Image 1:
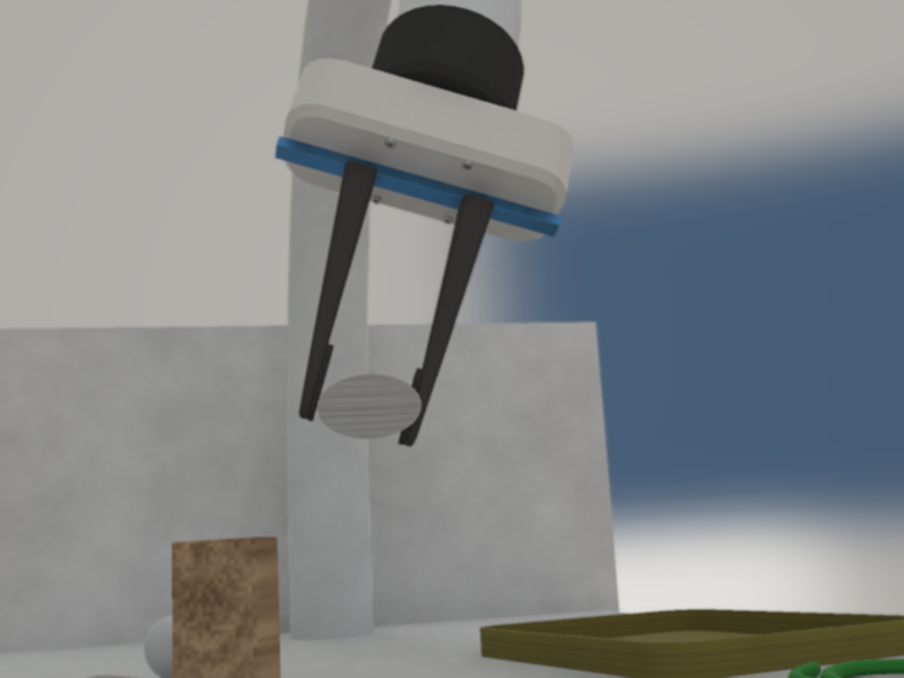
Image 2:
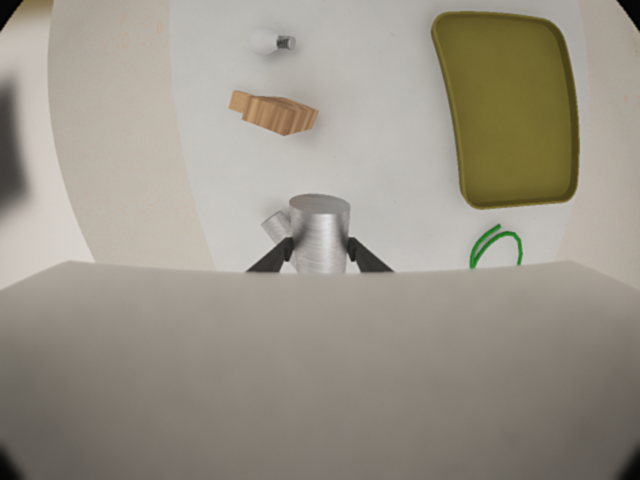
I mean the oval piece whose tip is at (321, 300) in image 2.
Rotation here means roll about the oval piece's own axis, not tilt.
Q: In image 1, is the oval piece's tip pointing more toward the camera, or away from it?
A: toward
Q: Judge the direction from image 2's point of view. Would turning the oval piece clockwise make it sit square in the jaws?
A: no
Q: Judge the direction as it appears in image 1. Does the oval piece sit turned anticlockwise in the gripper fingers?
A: yes
